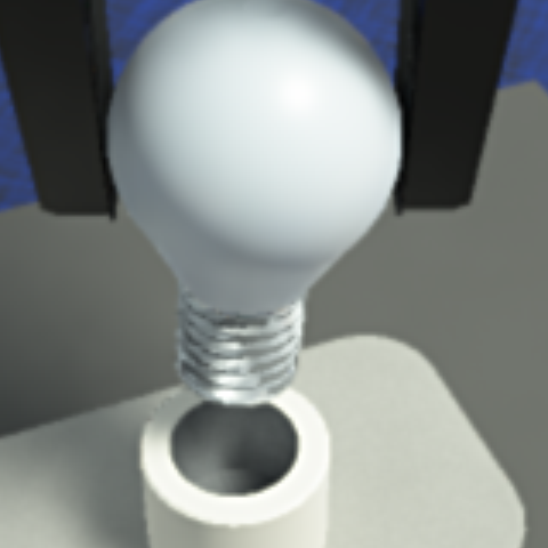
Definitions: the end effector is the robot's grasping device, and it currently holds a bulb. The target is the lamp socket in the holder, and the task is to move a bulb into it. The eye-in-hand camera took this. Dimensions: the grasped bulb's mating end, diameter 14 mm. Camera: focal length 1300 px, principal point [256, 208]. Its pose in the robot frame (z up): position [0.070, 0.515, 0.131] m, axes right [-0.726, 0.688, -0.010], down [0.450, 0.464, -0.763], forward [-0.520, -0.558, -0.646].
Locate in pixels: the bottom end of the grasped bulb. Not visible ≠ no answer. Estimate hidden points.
[236, 365]
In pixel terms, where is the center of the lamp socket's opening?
[234, 443]
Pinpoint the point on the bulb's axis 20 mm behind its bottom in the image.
[247, 226]
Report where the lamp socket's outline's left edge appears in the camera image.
[169, 446]
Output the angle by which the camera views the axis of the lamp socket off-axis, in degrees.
40
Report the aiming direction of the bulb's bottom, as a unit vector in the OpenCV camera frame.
[-0.07, 0.80, 0.60]
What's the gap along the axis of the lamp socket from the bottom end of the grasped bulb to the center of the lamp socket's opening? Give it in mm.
9 mm
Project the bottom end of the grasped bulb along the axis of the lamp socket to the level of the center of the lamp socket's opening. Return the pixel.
[238, 420]
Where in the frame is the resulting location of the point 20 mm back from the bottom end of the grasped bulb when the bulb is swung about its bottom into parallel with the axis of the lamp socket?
[232, 232]
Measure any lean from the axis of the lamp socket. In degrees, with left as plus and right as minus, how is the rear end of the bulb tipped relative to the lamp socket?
-4°
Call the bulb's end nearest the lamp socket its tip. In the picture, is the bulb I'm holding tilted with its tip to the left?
Yes
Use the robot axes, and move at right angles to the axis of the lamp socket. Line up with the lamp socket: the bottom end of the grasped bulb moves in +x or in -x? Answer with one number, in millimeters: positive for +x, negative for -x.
3
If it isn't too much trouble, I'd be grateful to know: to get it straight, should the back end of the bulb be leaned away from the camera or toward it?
Toward
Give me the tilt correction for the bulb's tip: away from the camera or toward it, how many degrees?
Away from the camera, 3°
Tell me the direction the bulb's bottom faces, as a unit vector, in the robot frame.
[0.09, -0.01, -1.00]
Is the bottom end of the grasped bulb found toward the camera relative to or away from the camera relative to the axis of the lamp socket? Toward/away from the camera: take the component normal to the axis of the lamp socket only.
away
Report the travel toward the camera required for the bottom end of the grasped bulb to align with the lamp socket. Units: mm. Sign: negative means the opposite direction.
3
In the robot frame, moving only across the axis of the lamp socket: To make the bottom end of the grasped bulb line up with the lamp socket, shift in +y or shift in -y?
+y
